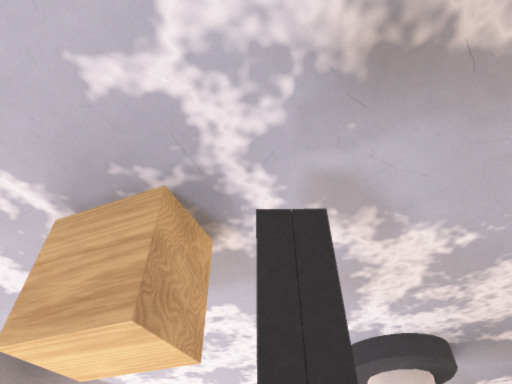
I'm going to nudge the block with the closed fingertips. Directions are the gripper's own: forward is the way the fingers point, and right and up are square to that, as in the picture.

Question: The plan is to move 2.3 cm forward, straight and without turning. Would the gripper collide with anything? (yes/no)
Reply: no

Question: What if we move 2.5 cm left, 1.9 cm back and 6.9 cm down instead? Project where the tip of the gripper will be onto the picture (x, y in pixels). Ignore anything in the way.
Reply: [222, 364]

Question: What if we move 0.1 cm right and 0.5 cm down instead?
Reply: [292, 238]
